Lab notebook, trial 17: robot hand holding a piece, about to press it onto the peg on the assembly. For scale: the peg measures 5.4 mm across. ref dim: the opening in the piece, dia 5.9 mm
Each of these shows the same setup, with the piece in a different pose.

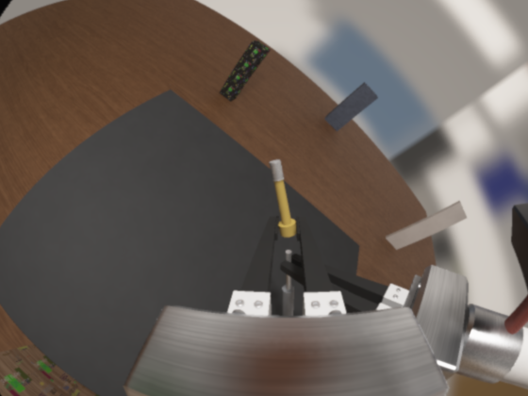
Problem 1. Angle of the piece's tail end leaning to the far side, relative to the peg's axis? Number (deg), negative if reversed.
1
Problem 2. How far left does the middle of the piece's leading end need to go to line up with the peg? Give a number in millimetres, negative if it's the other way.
0.1
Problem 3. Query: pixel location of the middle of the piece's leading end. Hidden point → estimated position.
[288, 232]
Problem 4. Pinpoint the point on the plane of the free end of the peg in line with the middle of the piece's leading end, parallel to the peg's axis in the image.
[288, 253]

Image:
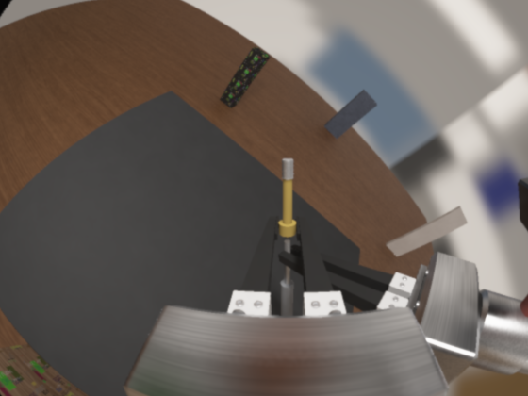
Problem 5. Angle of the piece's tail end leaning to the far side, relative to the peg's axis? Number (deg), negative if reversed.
0
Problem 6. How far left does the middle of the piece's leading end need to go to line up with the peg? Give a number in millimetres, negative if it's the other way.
0.0
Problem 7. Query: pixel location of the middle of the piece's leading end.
[287, 232]
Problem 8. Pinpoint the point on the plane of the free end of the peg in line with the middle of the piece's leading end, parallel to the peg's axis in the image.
[287, 241]

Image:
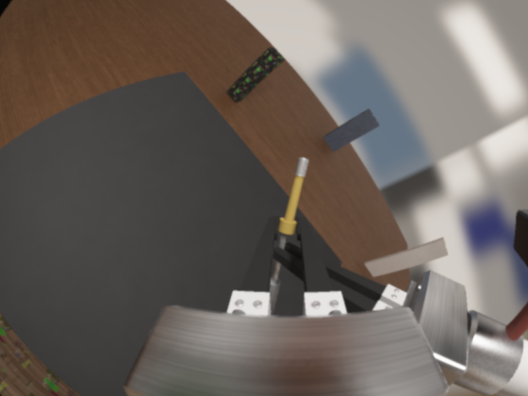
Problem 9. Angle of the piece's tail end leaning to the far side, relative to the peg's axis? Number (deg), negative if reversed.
11
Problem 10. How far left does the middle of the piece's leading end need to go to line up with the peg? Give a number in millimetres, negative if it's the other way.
1.2
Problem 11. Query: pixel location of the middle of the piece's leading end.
[285, 231]
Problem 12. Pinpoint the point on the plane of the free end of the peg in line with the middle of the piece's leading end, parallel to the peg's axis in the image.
[284, 237]

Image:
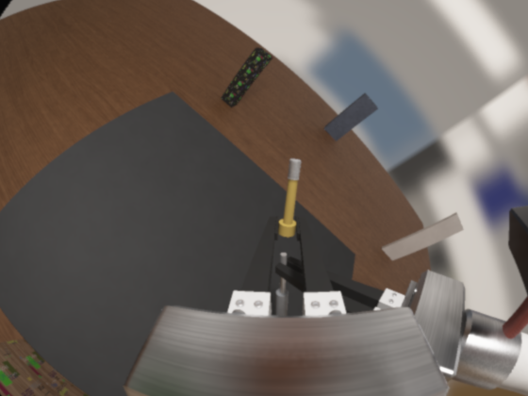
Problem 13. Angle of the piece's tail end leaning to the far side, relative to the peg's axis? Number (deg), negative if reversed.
0
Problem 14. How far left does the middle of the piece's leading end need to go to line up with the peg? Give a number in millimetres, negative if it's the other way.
1.6
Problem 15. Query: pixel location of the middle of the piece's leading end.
[286, 232]
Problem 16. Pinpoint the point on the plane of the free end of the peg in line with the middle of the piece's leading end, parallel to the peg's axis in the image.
[285, 254]
